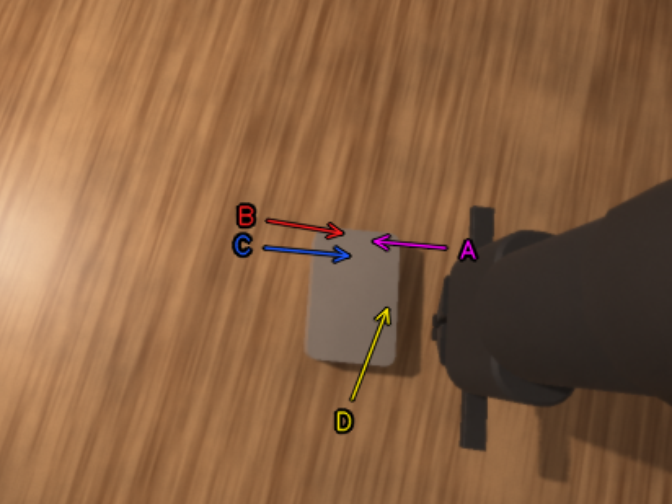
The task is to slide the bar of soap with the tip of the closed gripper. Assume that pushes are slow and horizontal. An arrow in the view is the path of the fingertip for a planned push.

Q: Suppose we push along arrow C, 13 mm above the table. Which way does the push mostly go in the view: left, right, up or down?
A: right

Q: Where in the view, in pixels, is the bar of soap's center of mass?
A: (351, 296)

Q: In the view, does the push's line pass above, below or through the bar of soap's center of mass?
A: Above it

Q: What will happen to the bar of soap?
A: It slides, and turns clockwise by about 25° (seen from above).
